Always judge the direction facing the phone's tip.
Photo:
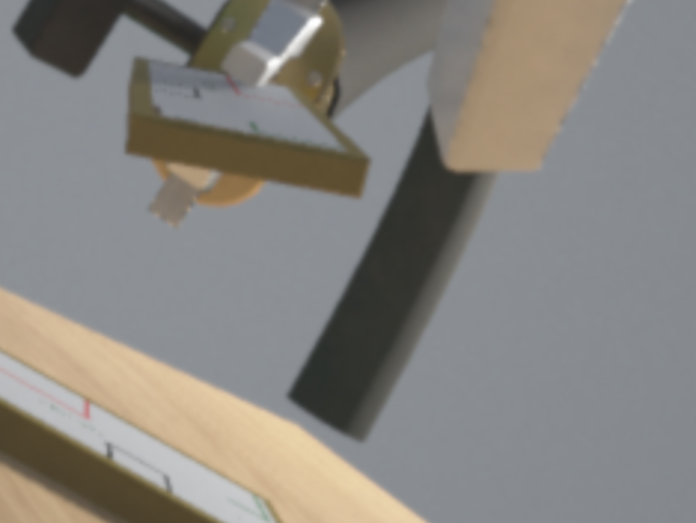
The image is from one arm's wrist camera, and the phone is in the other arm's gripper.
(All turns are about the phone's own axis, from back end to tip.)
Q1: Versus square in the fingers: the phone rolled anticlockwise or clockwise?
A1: Anticlockwise
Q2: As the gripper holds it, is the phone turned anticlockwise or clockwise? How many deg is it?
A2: Anticlockwise, 20°
